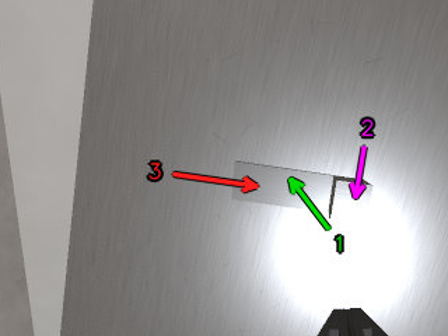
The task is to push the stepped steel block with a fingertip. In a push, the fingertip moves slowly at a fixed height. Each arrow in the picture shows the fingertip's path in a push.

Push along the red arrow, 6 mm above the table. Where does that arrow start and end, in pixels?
From (174, 174) to (255, 186)

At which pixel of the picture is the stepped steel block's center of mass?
(322, 194)

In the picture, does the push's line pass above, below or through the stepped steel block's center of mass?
Through it

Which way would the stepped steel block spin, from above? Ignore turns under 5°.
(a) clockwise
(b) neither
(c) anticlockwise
b
